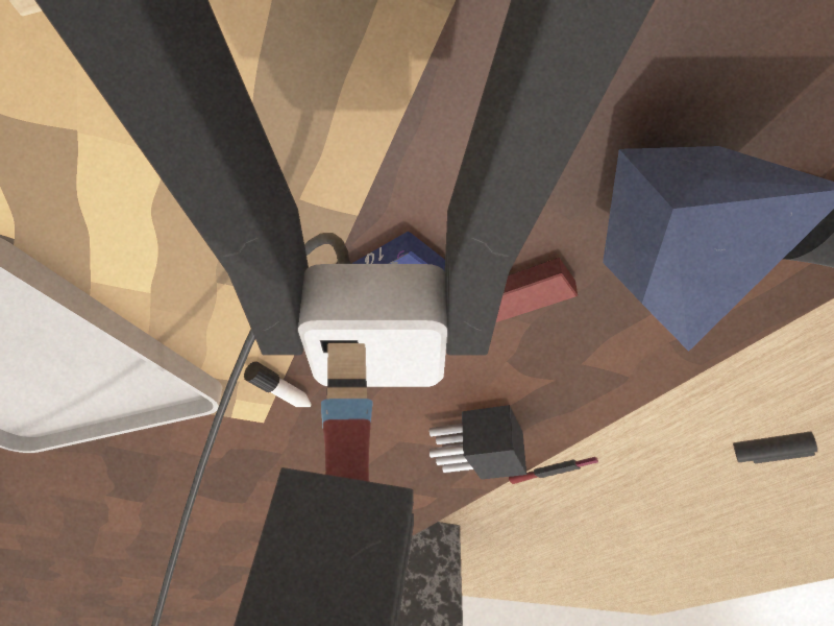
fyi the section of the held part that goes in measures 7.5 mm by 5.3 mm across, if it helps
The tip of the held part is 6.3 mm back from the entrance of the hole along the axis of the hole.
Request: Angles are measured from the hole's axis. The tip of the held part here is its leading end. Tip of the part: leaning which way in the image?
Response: Left
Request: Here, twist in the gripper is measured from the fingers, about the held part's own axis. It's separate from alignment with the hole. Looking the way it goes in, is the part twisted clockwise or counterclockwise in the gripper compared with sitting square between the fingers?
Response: It's twisted clockwise in the gripper.
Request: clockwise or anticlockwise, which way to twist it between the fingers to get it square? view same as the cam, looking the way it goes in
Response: anticlockwise
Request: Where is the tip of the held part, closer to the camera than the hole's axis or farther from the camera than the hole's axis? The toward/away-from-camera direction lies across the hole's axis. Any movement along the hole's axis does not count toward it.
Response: closer
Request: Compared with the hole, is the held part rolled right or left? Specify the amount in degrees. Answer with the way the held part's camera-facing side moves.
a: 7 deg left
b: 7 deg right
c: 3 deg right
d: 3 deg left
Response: b
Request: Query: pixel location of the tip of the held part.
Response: [346, 350]
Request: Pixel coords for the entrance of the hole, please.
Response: [340, 346]
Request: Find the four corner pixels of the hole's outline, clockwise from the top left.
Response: [319, 340], [357, 340], [360, 353], [323, 353]
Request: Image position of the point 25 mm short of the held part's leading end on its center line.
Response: [347, 467]
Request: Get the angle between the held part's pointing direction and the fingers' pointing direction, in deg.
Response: 14 deg
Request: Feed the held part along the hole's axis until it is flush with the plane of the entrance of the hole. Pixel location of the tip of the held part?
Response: [348, 323]
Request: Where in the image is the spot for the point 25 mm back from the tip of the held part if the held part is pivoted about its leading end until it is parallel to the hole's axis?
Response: [338, 471]
